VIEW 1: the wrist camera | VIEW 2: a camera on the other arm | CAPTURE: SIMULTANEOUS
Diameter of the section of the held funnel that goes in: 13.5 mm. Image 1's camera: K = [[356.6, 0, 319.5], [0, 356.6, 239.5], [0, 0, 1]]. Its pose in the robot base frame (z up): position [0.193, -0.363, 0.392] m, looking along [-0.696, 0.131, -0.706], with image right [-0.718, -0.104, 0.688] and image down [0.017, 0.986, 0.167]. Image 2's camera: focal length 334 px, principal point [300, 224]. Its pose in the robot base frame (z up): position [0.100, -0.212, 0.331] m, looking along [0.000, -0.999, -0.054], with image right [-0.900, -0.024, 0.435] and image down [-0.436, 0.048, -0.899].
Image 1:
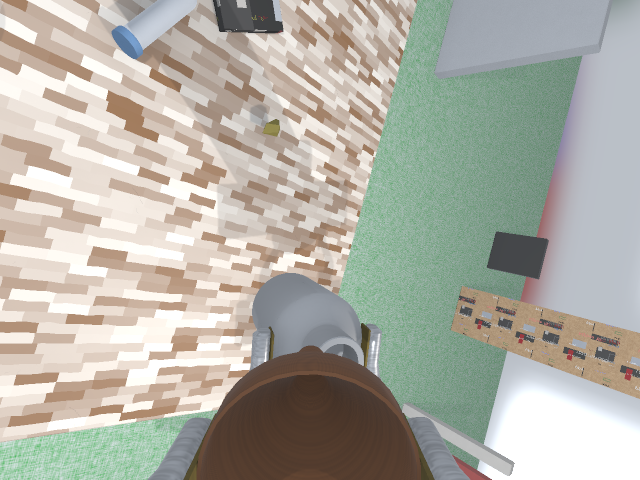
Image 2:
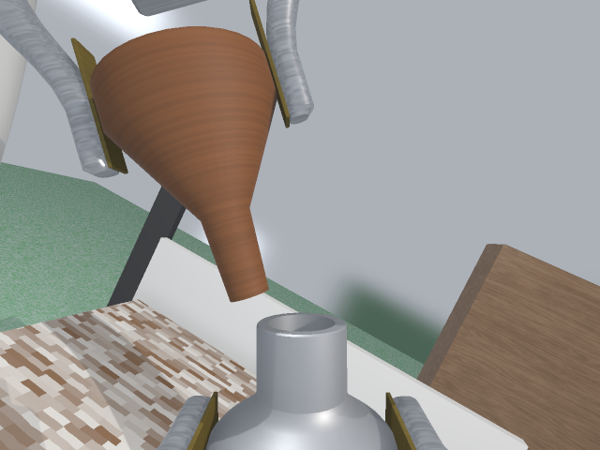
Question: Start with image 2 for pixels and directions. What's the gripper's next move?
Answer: Tilt the held funnel's rear end 17° to the right, pivoting on its tip. Move the held funnel 14 mm to the right and 6 mm toward the viewer. Then guide it straight in.
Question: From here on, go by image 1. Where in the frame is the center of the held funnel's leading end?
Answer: [310, 359]
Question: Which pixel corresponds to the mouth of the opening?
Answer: [339, 364]
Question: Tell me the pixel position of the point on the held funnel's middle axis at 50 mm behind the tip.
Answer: [309, 446]
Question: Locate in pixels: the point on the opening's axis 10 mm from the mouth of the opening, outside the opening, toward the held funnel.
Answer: [348, 375]
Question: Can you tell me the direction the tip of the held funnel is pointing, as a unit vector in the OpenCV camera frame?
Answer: [-0.02, -0.07, 1.00]
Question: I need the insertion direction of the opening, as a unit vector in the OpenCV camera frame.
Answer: [-0.31, -0.07, 0.95]
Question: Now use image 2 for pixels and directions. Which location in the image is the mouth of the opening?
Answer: [301, 322]
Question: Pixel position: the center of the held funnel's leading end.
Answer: [249, 295]
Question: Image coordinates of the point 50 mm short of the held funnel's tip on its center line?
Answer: [196, 118]
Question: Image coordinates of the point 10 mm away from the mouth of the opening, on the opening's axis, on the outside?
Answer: [301, 282]
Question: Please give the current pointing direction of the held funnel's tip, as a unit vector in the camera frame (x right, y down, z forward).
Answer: [0.29, 0.96, -0.02]
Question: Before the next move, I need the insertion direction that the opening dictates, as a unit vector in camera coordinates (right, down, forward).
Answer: [0.00, 1.00, -0.04]
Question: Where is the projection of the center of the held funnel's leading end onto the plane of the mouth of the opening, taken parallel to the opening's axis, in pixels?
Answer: [249, 317]
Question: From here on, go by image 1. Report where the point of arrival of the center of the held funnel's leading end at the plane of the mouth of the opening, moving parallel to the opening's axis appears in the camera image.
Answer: [306, 353]
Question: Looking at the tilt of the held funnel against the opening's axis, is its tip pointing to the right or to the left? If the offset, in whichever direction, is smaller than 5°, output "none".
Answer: Right
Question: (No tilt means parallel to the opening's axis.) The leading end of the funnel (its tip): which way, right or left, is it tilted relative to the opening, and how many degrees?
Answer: Right, 17°
